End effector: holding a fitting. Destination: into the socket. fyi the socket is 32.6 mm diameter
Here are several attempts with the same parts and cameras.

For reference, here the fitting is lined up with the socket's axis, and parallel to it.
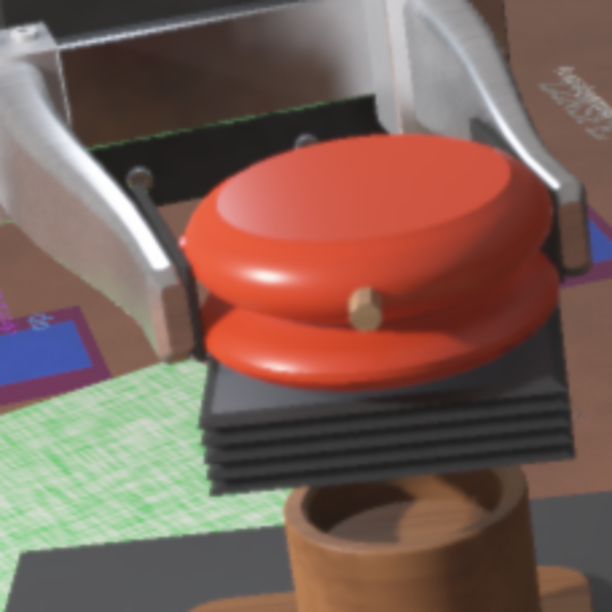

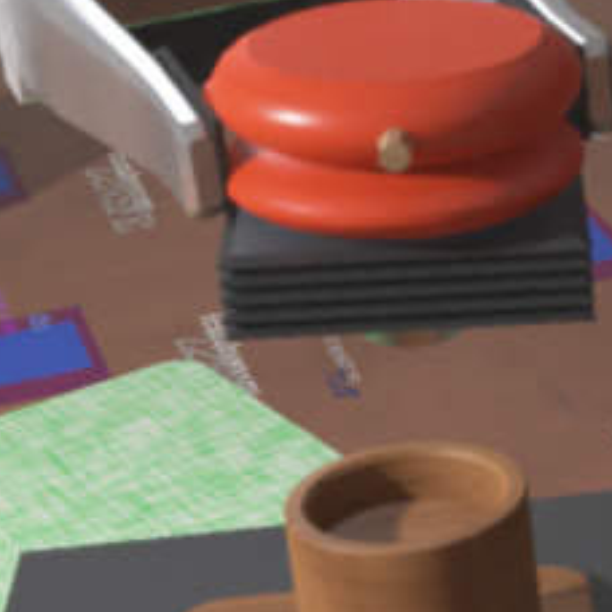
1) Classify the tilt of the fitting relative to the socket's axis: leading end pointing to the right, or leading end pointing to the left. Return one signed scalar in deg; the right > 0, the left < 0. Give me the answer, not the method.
-3
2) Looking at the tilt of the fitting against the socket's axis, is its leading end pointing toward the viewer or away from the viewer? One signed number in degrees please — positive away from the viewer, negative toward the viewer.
-1
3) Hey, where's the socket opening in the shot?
(405, 494)
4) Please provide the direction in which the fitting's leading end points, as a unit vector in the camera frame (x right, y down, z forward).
[0.03, 0.90, 0.43]

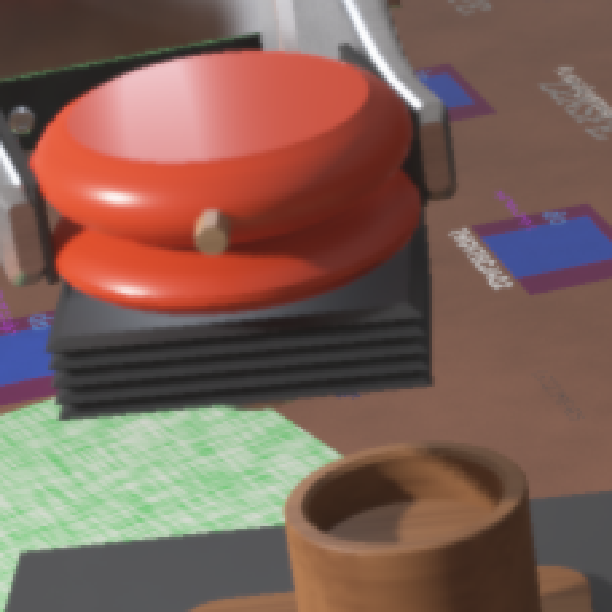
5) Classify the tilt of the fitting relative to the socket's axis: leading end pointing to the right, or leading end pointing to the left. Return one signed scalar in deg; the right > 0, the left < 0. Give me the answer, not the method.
0
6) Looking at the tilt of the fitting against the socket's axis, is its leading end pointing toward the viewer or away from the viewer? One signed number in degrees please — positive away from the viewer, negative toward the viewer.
2
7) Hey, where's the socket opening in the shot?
(405, 494)
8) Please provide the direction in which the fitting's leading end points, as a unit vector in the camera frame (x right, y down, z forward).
[0.07, 0.87, 0.49]

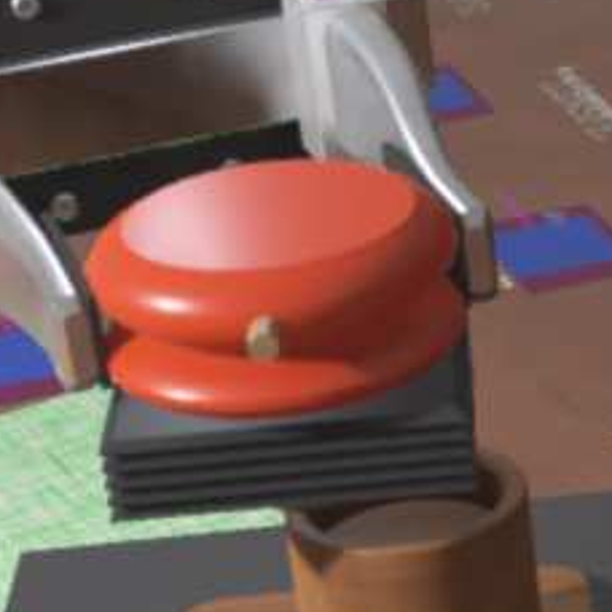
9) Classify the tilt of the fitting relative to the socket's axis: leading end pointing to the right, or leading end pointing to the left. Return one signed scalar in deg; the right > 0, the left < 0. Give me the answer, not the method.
-1
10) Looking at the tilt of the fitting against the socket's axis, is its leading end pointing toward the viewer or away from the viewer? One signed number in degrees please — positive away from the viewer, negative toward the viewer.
0
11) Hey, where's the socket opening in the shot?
(405, 494)
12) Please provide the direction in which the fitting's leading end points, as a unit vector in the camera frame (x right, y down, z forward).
[0.07, 0.89, 0.46]

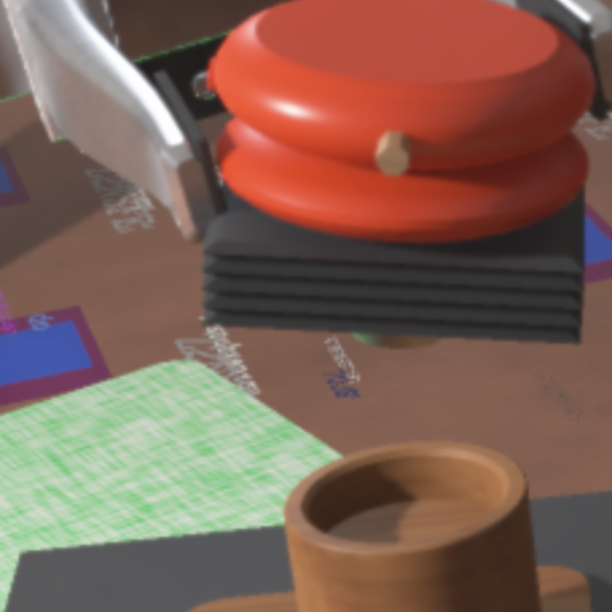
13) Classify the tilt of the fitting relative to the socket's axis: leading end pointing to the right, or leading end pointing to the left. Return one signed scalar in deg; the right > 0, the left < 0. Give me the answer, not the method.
-8
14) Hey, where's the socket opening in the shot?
(405, 494)
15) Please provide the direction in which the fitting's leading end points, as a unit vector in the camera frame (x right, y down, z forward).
[-0.06, 0.89, 0.45]

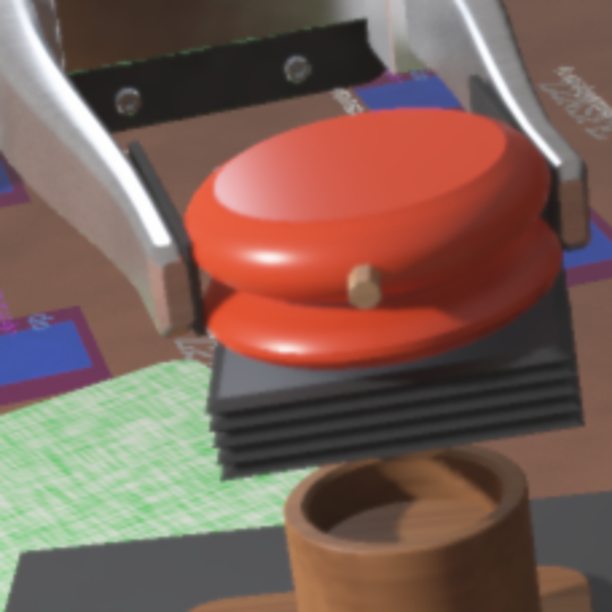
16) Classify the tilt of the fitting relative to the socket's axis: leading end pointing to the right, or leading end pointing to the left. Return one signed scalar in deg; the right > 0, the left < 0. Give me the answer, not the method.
3
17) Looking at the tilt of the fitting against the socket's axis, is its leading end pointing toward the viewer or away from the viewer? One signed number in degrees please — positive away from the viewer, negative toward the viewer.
0
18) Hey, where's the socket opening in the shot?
(405, 494)
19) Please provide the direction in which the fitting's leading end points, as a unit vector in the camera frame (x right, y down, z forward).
[0.13, 0.88, 0.46]

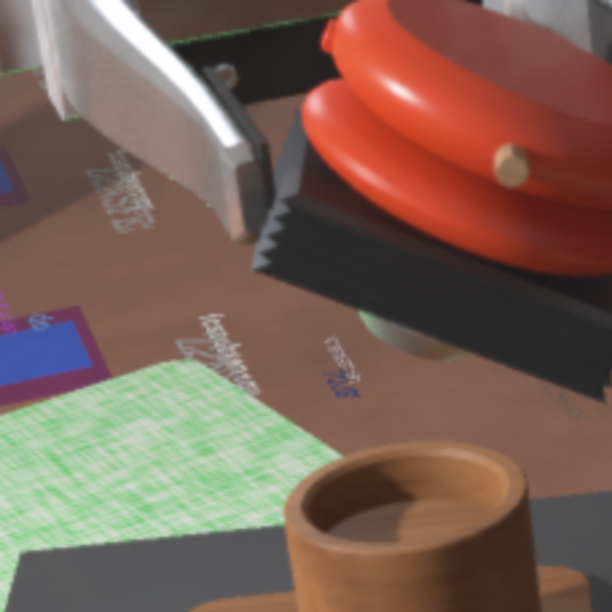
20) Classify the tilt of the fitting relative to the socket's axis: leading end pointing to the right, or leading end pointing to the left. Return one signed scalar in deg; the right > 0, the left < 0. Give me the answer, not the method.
-28
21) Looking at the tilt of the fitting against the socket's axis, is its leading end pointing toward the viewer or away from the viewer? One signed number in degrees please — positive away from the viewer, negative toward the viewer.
-1
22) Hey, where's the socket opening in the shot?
(405, 494)
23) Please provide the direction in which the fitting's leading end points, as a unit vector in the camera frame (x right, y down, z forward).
[-0.40, 0.85, 0.35]
